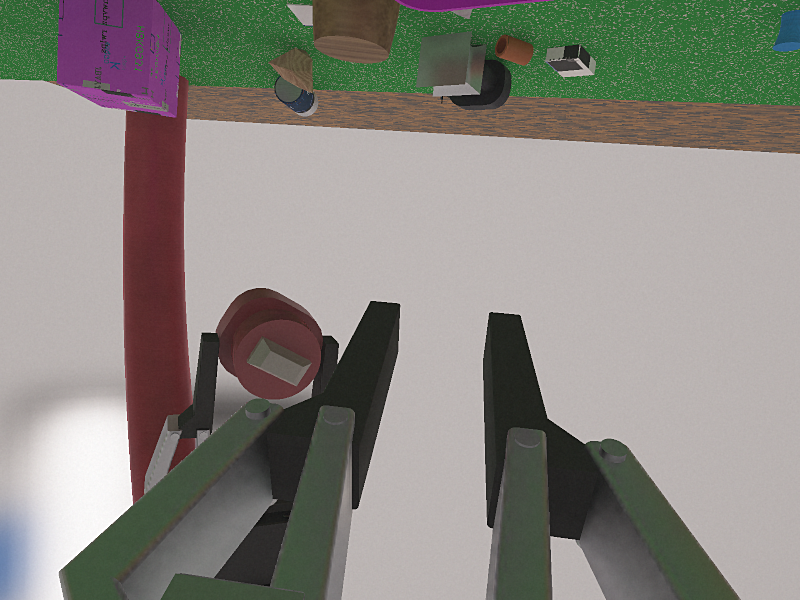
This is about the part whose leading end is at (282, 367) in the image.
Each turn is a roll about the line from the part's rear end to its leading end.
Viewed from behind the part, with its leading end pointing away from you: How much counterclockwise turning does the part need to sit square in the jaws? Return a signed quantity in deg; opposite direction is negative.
-26
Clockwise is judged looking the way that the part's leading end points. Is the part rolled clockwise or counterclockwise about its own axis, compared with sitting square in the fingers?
Counterclockwise
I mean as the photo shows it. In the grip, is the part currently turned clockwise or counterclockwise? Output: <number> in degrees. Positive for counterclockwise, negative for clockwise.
-26
